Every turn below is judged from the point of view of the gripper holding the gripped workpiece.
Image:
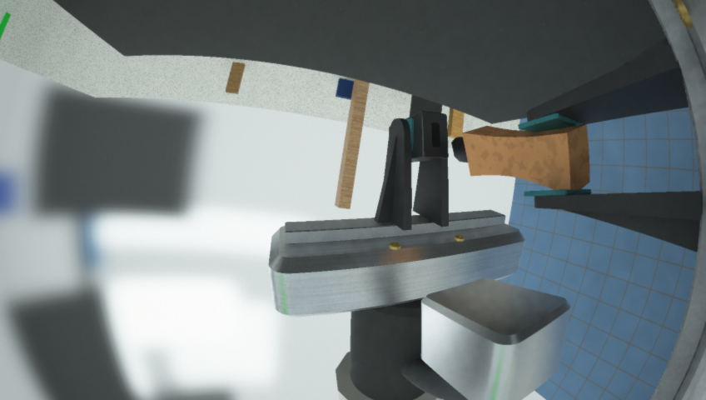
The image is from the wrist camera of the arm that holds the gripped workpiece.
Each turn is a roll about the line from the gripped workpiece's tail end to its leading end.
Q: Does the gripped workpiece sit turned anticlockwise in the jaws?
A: Yes
